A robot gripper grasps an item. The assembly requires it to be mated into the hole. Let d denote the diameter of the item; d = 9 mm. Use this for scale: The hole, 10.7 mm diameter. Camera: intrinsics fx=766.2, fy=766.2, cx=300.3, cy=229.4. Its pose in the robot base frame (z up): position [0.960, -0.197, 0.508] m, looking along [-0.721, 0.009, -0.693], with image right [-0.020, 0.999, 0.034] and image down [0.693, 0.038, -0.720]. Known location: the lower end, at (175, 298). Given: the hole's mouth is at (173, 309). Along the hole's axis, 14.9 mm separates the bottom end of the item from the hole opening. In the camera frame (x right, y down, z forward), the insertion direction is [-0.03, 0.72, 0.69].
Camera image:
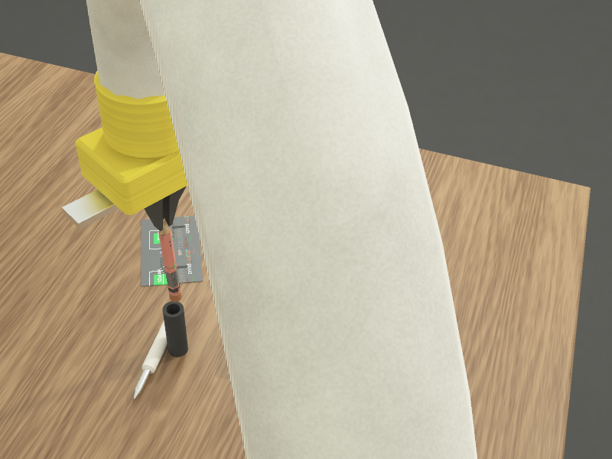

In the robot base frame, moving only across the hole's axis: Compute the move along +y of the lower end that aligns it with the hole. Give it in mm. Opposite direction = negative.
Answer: -3.6

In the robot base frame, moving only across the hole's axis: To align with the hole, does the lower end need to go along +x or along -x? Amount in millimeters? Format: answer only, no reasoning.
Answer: 1.8 mm -x
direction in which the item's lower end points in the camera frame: [-0.01, 0.70, 0.71]
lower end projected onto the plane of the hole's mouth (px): (177, 311)

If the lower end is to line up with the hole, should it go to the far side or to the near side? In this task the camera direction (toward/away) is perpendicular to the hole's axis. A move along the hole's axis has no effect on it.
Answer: far side

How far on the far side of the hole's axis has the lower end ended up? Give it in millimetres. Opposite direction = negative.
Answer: -2.5

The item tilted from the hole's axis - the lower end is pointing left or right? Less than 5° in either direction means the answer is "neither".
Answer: neither

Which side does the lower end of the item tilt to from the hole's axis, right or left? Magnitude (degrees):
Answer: 2° right

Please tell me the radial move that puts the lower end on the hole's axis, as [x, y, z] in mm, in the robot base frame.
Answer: [-1.8, -3.6, 0.0]
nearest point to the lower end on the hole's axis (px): (171, 296)
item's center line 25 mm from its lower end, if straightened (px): (173, 275)

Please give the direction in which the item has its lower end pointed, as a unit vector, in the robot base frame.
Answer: [-0.02, 0.03, -1.00]
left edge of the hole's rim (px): (166, 310)

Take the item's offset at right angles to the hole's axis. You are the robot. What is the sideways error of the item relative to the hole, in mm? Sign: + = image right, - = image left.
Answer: +3.1 mm

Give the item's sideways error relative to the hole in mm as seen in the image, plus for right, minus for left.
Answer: +3.1 mm

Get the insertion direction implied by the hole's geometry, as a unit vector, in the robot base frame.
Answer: [0.00, 0.00, -1.00]
